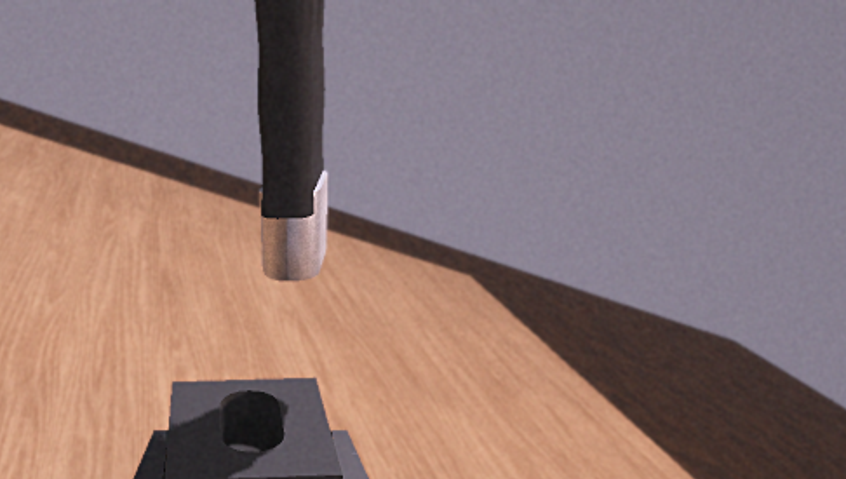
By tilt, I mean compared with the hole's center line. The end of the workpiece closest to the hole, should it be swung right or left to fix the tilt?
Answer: It should be swung left.

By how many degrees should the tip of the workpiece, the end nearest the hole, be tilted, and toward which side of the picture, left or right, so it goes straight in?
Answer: 2° to the left

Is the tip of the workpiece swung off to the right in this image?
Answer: Yes.

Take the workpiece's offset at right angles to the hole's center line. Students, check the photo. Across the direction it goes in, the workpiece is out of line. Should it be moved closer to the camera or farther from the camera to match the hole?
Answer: Closer

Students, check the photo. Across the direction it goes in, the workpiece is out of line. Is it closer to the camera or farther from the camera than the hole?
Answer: Farther

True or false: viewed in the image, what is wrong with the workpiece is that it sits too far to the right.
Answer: True
